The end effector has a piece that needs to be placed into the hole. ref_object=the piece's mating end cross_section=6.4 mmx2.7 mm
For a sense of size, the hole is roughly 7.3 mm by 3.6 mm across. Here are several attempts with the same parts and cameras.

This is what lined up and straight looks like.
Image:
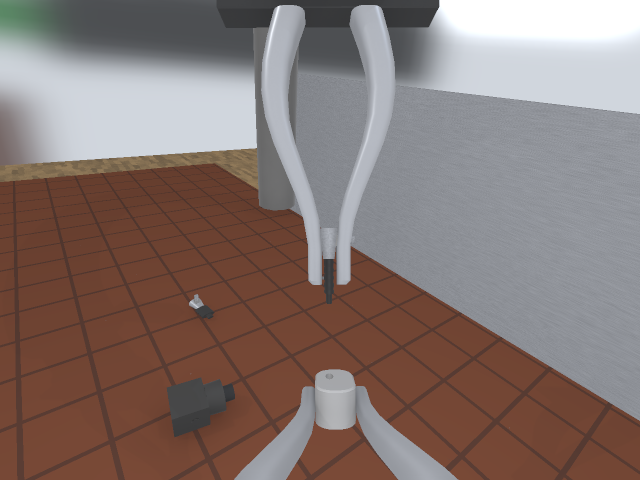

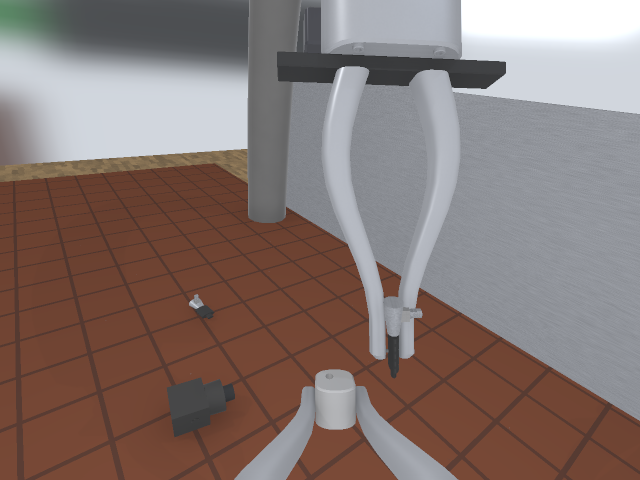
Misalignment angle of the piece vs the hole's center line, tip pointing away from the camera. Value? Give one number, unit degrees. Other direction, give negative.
12
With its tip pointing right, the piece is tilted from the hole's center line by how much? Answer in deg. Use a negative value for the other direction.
1
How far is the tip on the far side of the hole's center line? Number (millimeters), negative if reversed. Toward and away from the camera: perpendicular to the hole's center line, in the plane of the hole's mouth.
-1.3
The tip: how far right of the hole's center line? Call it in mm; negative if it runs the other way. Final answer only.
29.2
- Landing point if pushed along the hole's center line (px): (393, 379)

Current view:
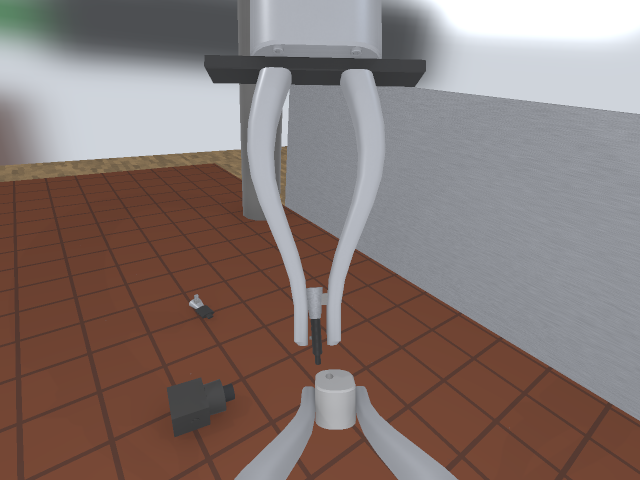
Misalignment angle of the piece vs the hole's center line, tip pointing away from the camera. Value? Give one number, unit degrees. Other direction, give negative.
-6
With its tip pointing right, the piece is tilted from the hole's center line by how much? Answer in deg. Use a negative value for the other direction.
3
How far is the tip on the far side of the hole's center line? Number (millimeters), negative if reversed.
-1.7
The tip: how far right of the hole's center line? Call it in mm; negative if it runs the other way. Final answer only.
-5.2
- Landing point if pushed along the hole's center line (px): (318, 377)

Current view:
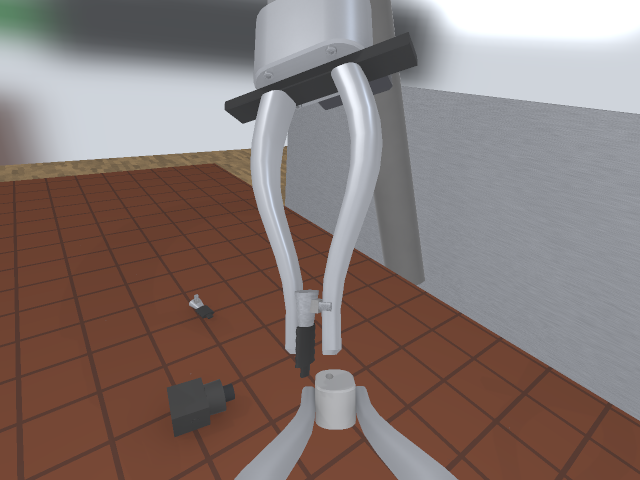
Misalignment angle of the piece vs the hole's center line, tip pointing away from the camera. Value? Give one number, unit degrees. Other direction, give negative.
-2
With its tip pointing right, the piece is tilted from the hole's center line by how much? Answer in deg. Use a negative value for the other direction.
-2
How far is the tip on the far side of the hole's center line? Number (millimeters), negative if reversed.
-18.6
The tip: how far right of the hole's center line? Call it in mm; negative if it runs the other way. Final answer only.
-10.7
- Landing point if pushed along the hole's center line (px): (305, 393)

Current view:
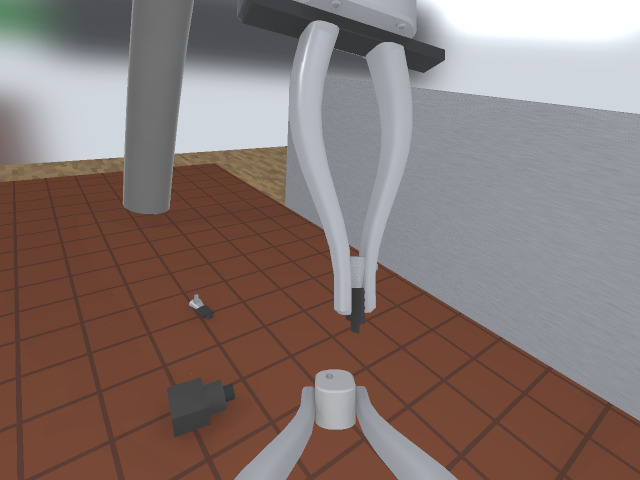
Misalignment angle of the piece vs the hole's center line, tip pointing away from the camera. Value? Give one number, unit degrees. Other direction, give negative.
0
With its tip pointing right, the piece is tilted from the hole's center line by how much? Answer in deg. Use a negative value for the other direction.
0
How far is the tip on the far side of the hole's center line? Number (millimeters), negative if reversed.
-0.8
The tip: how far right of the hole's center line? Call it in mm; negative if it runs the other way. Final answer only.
11.9
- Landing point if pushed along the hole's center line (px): (355, 377)

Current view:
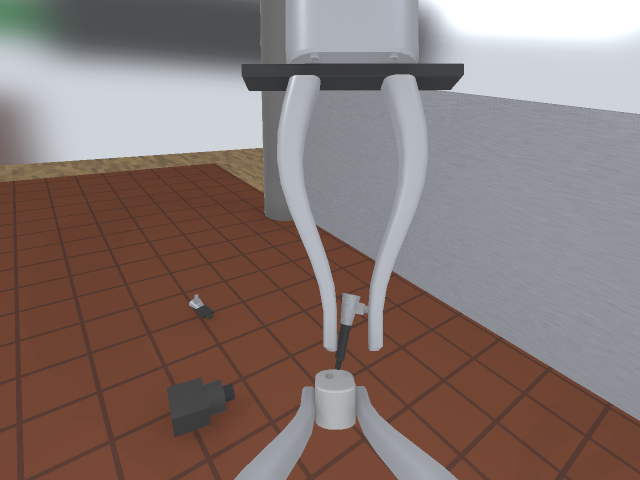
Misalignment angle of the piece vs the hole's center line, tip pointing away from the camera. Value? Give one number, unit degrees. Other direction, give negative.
-7
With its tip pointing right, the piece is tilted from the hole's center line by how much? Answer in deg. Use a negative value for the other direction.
-11
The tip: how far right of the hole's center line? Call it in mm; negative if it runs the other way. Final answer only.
3.8
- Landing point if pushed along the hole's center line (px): (337, 376)

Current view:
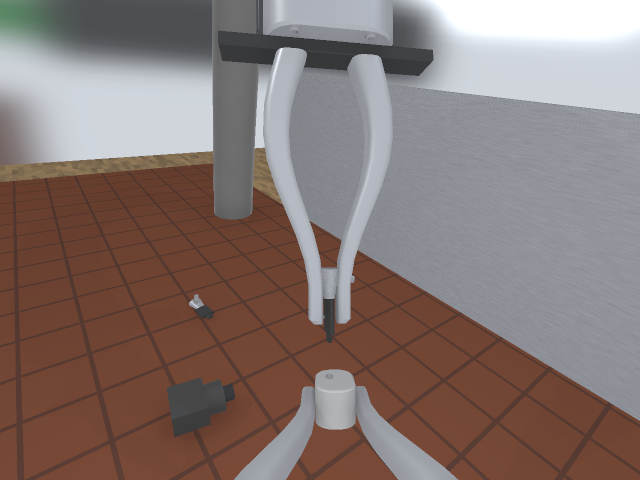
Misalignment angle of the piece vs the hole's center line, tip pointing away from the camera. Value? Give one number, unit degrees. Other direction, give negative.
0
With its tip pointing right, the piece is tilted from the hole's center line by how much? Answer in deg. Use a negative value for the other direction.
0
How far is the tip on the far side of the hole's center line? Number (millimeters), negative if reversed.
3.3
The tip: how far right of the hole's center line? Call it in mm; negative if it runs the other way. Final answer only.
0.0
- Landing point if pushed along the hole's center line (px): (329, 373)

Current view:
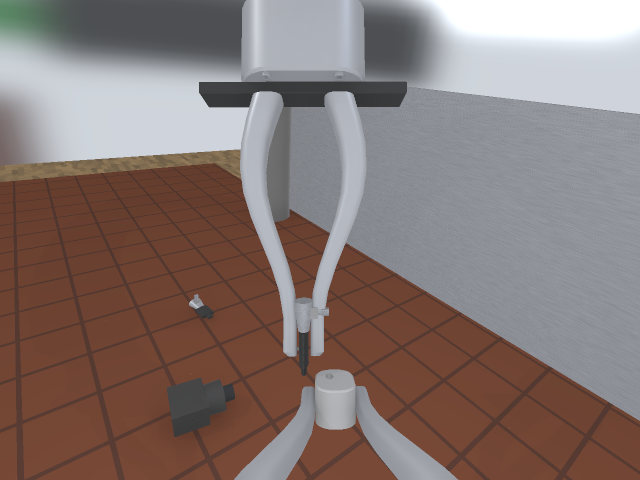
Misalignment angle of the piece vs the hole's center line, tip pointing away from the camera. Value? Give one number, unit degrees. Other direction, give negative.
3
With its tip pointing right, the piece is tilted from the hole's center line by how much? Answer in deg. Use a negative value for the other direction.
0
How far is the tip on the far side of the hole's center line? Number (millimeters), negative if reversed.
3.5
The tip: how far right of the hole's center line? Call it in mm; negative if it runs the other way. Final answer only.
-12.0
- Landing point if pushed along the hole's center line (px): (303, 373)
